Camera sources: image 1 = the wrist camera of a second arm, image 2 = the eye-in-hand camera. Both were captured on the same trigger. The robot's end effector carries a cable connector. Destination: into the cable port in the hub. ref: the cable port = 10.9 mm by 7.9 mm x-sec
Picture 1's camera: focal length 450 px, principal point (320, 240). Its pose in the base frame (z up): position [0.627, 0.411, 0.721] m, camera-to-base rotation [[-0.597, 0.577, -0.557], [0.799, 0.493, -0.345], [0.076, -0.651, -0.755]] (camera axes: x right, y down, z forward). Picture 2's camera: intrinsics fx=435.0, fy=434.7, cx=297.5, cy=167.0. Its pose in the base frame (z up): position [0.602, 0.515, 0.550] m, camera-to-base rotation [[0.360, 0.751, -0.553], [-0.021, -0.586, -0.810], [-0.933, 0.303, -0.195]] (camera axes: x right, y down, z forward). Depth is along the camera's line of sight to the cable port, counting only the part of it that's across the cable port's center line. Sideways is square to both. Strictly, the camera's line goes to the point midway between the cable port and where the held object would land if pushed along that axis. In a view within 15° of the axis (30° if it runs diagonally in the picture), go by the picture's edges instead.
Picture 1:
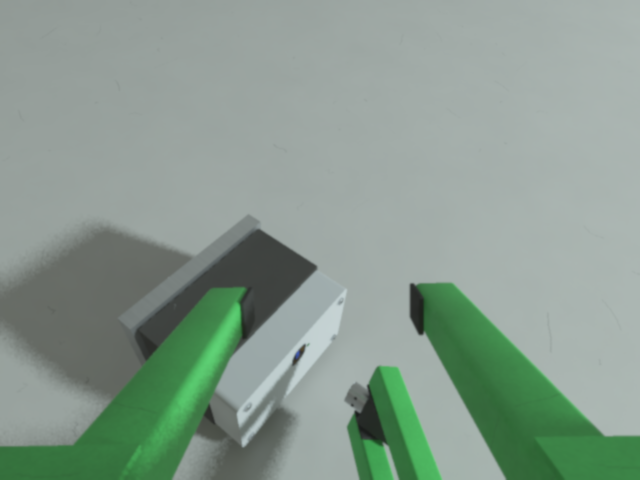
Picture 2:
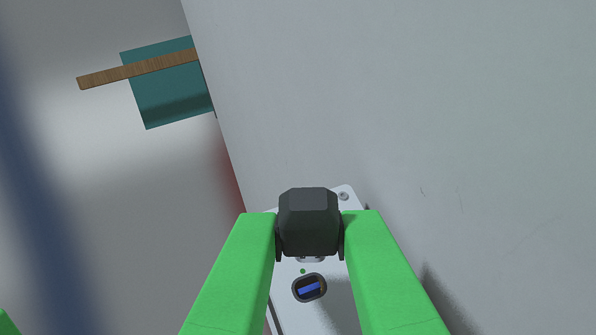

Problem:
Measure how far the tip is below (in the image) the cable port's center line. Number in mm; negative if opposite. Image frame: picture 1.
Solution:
-0.5
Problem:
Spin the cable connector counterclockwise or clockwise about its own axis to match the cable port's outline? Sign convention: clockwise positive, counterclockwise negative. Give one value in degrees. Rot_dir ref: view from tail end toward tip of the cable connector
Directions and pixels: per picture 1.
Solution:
-21
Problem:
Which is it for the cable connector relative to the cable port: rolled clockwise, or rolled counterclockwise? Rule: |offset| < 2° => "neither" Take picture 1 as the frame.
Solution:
clockwise
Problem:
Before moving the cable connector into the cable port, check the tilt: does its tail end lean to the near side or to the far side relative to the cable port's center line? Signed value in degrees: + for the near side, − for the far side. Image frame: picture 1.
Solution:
1
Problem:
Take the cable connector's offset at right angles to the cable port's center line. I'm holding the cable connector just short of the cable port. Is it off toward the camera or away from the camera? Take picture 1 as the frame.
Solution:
It's off away from the camera.
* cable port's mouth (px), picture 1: (298, 354)
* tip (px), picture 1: (349, 391)
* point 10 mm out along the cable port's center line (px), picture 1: (316, 367)
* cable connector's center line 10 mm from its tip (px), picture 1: (368, 404)
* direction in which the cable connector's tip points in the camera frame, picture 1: [-0.80, -0.48, 0.36]
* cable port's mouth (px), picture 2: (309, 287)
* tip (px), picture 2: (310, 252)
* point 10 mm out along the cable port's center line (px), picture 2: (309, 277)
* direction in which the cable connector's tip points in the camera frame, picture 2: [0.04, 0.58, 0.81]
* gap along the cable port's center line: 28.3 mm
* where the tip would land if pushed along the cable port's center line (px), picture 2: (310, 284)
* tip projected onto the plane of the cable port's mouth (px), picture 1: (300, 354)
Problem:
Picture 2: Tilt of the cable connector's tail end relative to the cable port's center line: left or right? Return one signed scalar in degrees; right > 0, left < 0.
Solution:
-1
